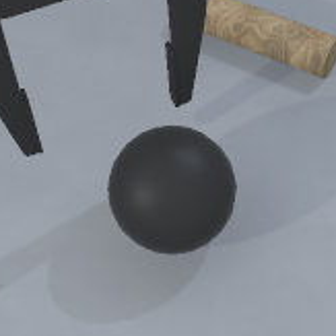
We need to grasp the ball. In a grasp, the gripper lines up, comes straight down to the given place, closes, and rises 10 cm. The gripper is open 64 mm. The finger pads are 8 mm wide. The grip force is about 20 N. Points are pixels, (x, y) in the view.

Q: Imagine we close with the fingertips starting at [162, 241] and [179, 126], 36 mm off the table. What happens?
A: It's held firmly, and lifts cleanly.
